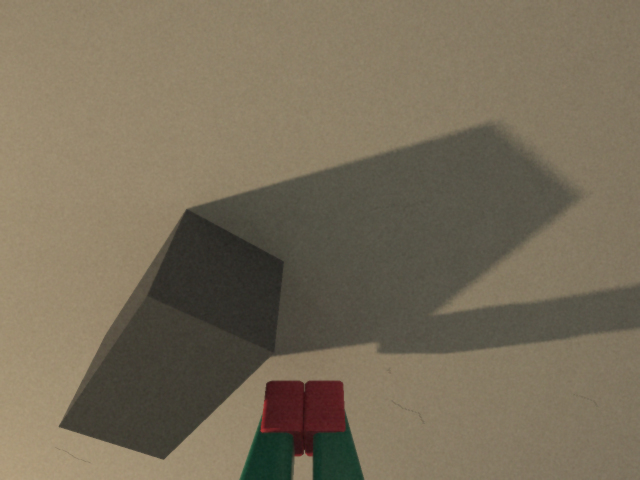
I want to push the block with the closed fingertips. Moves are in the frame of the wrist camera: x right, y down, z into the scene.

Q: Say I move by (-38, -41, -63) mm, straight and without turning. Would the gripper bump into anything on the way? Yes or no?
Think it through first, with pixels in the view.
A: Path of the gripper's tip: (305, 394) to (14, 258)
Height above the table: 14 mm to 40 mm
After 16 mm, a finger hits the block at (220, 403).
Answer: Yes
